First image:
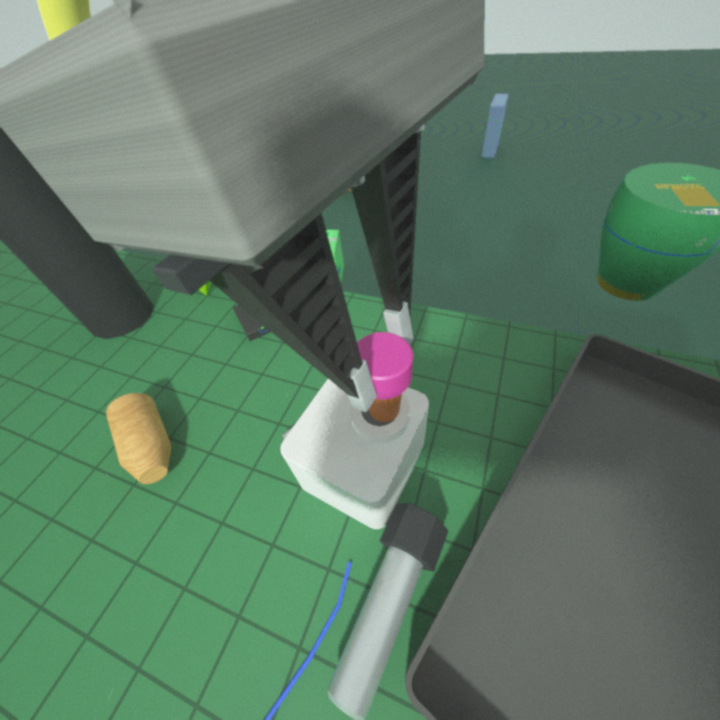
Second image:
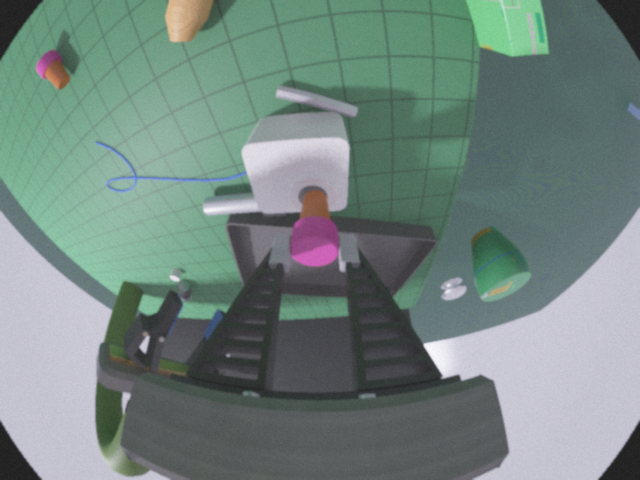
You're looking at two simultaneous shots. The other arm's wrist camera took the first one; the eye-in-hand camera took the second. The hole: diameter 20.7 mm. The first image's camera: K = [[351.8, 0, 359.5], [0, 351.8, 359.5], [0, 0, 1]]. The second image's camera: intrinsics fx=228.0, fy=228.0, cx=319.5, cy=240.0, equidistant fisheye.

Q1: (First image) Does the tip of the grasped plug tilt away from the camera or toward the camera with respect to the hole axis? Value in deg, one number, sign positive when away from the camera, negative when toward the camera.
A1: 0.0
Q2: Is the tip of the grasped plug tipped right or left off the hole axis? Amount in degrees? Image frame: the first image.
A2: 0.0°
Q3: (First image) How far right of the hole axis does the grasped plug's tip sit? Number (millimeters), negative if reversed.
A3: 3
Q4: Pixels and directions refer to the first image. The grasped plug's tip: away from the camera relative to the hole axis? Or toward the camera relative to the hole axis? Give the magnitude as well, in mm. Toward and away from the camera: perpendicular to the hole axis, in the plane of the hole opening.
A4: 0 mm
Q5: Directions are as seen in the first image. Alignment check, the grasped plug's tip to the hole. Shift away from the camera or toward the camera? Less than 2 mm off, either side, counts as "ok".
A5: ok
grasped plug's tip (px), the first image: (384, 408)
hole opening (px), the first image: (379, 409)
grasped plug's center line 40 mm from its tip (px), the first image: (381, 363)
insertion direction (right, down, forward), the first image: [0.08, 0.63, 0.77]
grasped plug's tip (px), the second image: (315, 199)
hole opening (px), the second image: (312, 197)
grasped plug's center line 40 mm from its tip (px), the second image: (314, 244)
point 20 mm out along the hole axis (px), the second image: (312, 217)
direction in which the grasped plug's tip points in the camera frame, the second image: [0.00, -0.78, 0.63]
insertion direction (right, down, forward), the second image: [0.00, -0.78, 0.63]
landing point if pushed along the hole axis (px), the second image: (315, 199)
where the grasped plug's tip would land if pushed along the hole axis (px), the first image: (384, 408)
